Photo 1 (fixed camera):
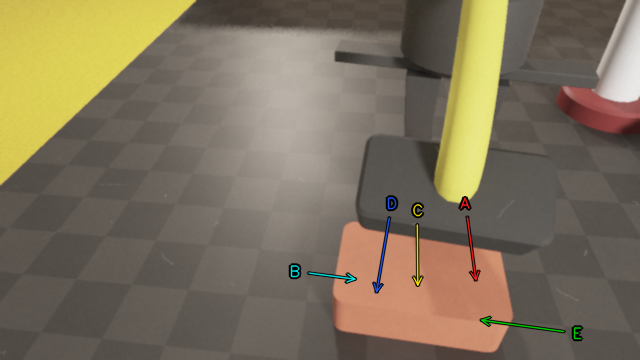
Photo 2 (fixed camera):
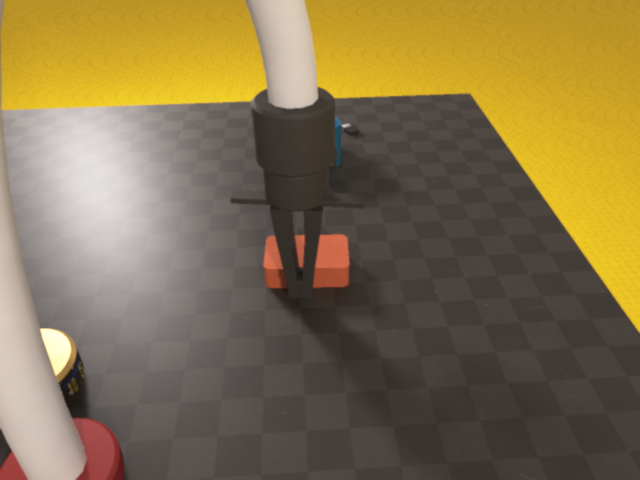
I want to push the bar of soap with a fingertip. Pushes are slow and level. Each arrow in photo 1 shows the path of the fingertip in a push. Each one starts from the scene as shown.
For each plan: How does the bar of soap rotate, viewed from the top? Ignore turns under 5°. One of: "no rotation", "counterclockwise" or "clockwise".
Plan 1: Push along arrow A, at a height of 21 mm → clockwise
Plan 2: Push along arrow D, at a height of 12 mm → counterclockwise
